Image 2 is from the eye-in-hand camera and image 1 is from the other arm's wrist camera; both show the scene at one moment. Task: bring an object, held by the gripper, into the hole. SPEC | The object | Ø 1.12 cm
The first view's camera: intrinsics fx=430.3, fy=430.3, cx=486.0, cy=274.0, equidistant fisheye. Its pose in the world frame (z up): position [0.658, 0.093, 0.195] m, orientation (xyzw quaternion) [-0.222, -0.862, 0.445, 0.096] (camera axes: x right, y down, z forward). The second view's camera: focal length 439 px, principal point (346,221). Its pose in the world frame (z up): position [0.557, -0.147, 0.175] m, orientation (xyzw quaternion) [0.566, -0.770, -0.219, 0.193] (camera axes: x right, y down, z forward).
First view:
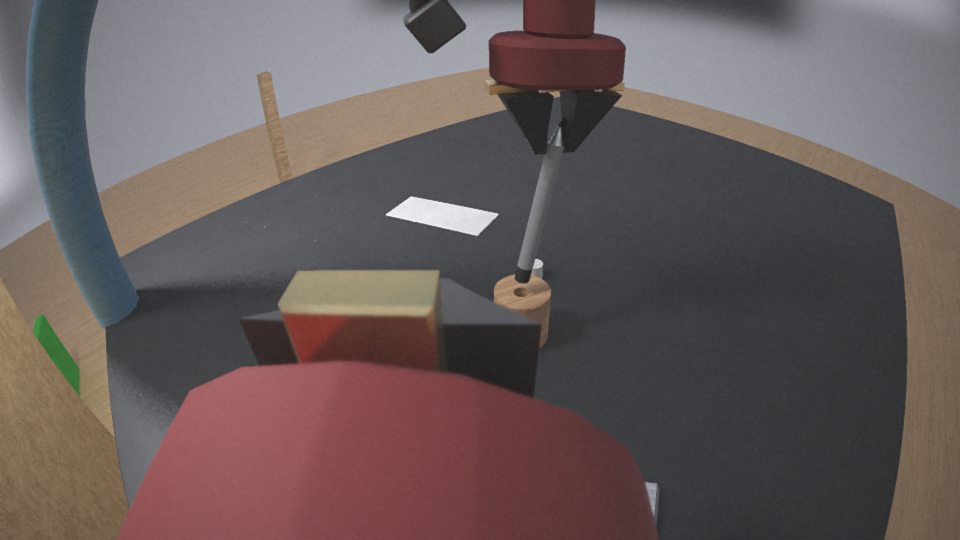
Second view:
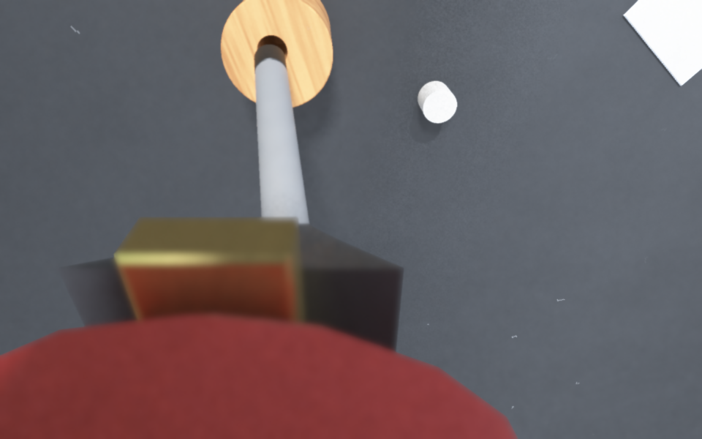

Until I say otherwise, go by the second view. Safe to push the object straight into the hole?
Not yet. Tilt the object's back end 6.6° to the left and 14.5° toward the top of the picture, pivoting on its leading end. Then slide it straight in.
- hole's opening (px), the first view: (521,292)
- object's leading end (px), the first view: (521,280)
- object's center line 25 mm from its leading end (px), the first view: (529,249)
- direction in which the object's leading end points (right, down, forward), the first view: [-0.19, 0.88, 0.44]
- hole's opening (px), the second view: (272,51)
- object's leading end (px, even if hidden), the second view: (269,58)
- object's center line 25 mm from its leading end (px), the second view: (273,96)
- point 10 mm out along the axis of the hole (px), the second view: (269,57)
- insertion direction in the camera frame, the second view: [-0.05, -0.56, 0.83]
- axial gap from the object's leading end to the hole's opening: 10.6 mm
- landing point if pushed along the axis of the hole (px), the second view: (272,51)
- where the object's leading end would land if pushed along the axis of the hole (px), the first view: (521,292)
